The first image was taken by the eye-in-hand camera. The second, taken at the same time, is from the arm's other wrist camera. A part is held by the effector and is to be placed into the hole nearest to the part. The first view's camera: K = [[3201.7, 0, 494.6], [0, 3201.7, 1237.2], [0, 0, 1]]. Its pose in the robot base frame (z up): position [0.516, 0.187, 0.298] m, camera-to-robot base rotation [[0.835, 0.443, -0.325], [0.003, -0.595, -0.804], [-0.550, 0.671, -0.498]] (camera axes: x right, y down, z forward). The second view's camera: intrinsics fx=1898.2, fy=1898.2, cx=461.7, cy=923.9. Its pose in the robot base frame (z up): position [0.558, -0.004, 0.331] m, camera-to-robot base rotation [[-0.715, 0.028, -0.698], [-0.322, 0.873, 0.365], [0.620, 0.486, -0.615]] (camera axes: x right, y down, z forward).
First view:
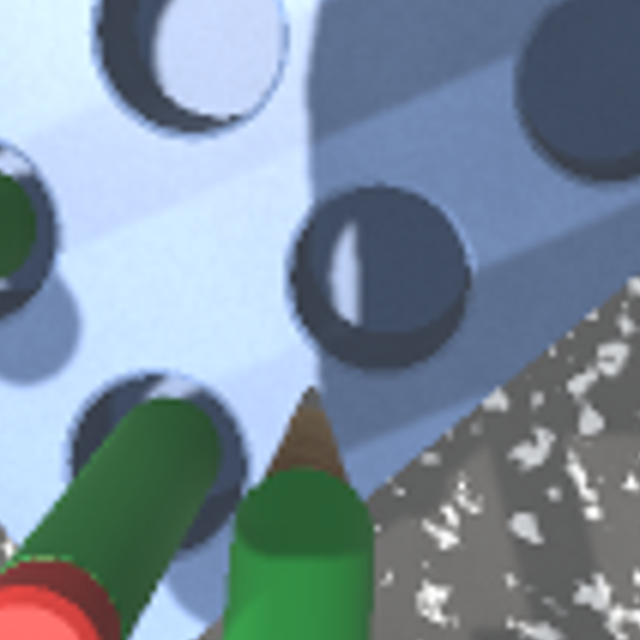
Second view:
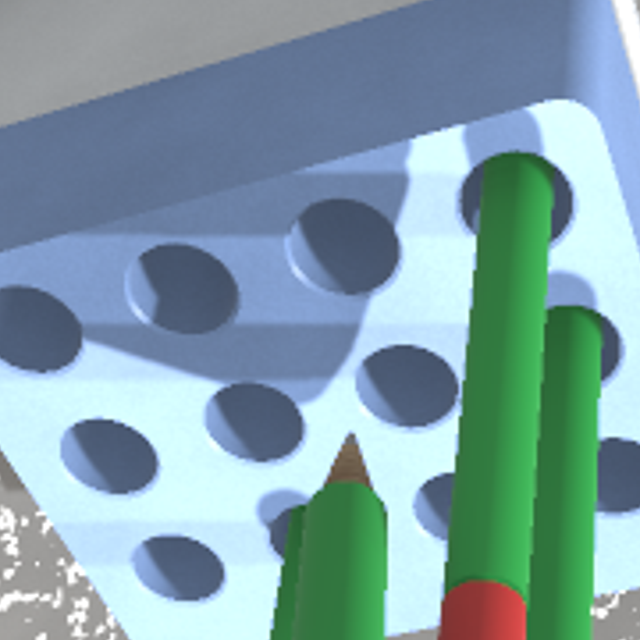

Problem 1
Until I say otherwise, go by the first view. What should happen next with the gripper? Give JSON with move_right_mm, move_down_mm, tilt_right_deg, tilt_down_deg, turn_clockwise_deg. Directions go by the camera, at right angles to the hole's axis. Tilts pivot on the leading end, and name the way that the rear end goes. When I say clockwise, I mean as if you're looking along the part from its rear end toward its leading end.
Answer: {"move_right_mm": 3.9, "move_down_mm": -4.4, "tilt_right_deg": -1, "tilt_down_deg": -17, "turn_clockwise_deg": 0}
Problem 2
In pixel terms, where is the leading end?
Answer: (311, 392)
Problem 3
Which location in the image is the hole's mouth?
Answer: (380, 280)
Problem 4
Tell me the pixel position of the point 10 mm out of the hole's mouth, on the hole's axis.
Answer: (376, 291)
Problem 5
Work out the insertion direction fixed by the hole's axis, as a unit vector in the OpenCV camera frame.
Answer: [0.00, -0.37, 0.93]
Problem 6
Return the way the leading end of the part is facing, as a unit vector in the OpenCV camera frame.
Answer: [-0.02, -0.63, 0.78]
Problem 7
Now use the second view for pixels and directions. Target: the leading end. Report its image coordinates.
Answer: (351, 434)
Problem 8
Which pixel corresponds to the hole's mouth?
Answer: (344, 250)
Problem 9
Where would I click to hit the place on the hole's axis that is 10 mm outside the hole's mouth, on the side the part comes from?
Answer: (337, 296)
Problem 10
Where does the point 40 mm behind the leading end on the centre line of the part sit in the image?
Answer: (342, 590)
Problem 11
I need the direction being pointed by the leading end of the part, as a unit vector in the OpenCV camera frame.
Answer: [-0.02, -0.63, 0.78]
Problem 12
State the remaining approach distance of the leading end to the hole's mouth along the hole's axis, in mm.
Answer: 41.0 mm
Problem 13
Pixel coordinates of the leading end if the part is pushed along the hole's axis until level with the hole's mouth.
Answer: (380, 234)
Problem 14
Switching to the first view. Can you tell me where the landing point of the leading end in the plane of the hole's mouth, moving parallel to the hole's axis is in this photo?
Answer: (336, 333)
